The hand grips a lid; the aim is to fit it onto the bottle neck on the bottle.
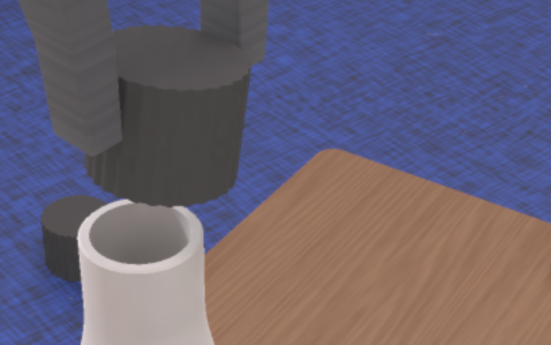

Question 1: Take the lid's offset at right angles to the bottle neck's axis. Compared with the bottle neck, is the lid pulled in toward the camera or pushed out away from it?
Pushed out

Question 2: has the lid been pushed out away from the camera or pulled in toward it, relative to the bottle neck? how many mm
pushed out away from the camera, 4 mm

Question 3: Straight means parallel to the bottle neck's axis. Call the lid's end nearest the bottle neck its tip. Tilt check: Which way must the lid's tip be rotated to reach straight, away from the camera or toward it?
The tip must be rotated 6° away from the camera.

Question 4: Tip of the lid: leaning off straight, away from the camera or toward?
Toward

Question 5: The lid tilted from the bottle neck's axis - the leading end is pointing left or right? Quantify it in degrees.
left, 7°
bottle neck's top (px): [140, 232]
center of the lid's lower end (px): [160, 168]
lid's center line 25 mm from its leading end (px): [171, 59]
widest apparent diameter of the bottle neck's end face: 121 px
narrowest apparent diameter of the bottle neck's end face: 72 px
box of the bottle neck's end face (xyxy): [80, 197, 200, 269]
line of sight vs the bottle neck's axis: 53°
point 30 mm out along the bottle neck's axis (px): [134, 112]
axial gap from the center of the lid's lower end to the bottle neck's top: 14 mm
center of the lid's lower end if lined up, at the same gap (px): [137, 179]
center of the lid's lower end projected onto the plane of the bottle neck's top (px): [163, 220]
